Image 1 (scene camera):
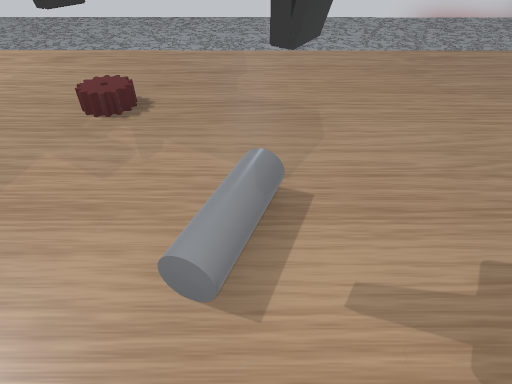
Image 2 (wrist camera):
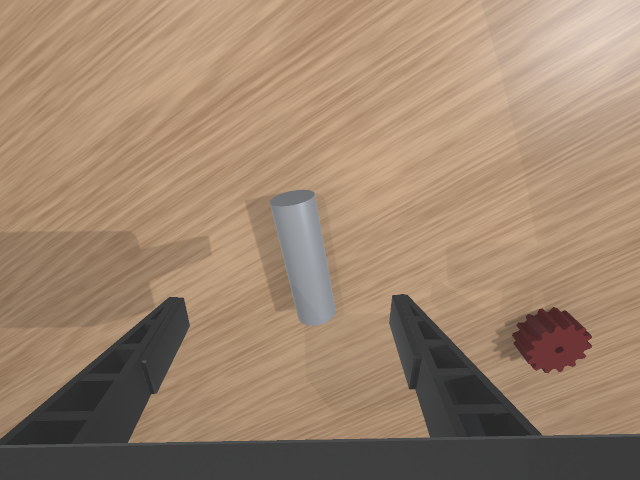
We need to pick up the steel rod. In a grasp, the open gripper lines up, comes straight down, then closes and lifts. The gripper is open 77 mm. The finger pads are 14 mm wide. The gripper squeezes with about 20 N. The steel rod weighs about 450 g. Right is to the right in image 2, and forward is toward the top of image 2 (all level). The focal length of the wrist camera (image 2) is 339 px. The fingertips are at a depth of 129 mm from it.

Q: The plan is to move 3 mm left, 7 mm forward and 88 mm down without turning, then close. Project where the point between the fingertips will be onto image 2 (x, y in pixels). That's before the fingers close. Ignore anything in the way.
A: [293, 209]

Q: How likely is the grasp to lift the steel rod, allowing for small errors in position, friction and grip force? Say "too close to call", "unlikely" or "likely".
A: unlikely
